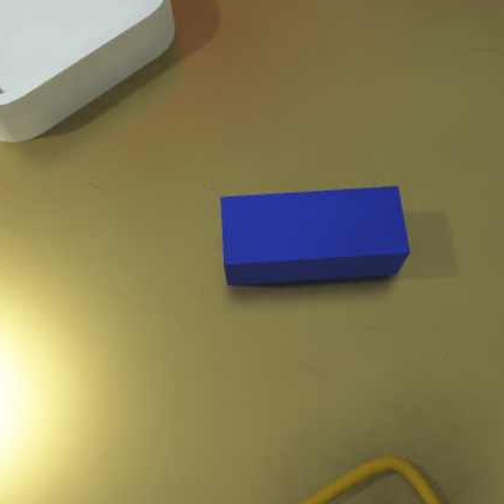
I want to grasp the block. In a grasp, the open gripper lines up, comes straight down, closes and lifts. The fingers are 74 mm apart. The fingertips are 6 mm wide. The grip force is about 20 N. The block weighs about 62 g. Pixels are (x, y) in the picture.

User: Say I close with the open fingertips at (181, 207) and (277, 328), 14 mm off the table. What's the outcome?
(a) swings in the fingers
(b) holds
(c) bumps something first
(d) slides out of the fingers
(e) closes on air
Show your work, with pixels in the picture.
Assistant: Way in: clear.
The fingers overlap it by 11 mm from their tips.
They meet a corner or a slope.
That's too steep for friction to hold.
Answer: d
